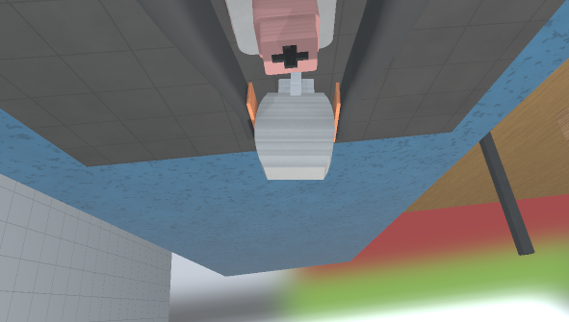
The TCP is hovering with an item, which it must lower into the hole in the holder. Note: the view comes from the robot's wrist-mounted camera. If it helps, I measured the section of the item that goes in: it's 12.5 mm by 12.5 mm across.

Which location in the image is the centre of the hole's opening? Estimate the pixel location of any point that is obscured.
x=290, y=57
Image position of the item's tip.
x=296, y=81
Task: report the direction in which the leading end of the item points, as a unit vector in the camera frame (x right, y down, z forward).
[0.00, -0.90, 0.45]
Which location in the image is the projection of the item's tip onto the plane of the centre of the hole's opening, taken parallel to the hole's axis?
x=293, y=53
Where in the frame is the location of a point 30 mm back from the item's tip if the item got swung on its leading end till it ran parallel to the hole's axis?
x=305, y=158
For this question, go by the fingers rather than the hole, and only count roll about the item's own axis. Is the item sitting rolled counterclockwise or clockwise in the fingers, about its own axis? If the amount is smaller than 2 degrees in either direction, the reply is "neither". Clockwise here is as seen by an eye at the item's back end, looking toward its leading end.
neither
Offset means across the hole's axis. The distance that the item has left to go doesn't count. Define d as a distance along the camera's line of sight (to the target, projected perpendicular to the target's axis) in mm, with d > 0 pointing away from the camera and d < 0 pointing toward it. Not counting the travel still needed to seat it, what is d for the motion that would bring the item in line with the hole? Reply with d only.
2
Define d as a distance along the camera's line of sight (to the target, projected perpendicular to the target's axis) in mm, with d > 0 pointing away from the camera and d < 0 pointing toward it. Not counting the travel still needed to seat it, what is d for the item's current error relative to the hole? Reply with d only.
-2
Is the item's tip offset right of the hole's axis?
Yes
